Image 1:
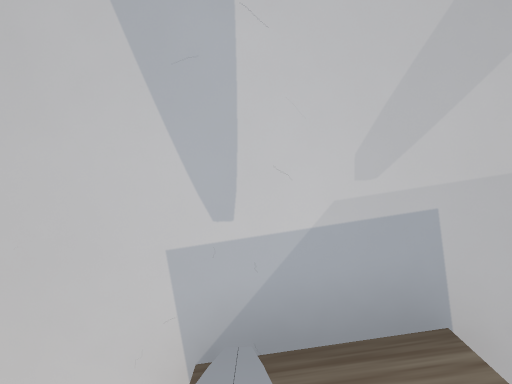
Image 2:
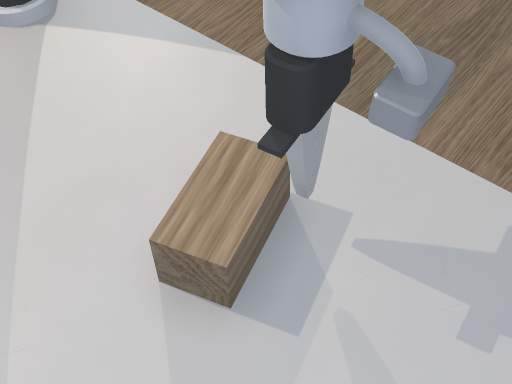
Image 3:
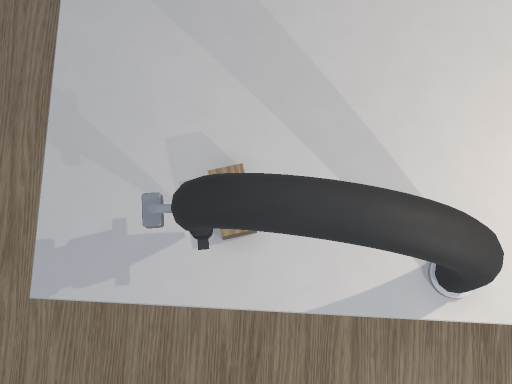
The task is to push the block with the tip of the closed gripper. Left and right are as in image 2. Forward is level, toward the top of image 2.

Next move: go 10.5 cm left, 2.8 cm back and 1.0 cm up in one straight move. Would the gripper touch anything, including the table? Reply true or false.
true
